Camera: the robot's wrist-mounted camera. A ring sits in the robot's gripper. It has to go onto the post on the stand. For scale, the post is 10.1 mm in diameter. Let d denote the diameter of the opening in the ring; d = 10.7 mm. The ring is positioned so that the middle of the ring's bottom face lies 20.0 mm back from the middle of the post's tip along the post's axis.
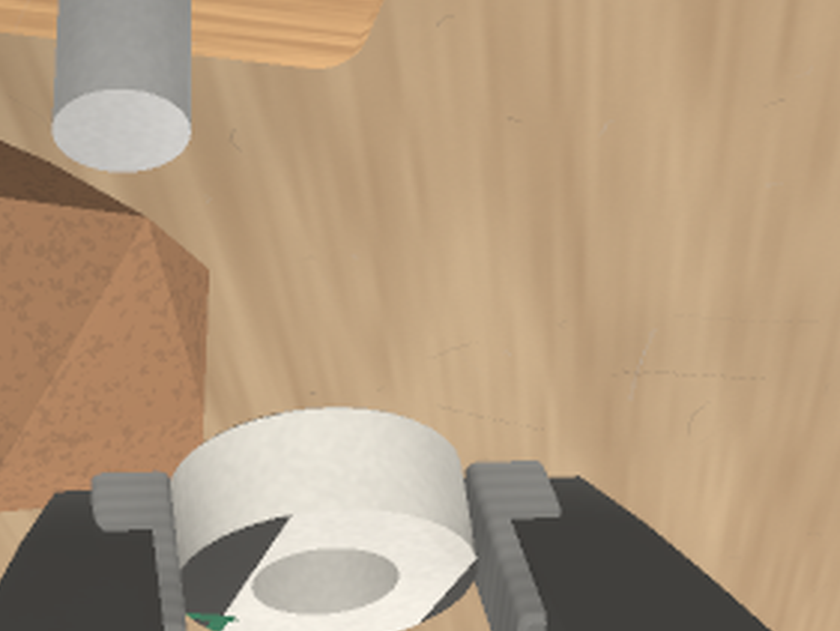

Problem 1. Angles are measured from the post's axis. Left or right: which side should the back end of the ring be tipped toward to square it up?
Left

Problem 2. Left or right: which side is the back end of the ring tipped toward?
Right

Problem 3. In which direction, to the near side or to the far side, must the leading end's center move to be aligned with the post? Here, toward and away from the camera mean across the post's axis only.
Near side

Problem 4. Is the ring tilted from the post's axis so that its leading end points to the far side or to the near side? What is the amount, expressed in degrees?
4 degrees to the far side

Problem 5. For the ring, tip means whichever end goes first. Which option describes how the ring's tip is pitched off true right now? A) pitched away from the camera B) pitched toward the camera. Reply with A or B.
A
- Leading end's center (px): [313, 482]
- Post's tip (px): [121, 132]
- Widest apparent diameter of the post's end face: 139 px
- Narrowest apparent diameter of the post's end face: 83 px
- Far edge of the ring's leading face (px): [309, 549]
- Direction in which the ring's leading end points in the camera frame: [-0.03, -0.84, 0.55]
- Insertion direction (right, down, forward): [0.03, -0.88, 0.48]
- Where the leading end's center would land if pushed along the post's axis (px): [306, 258]
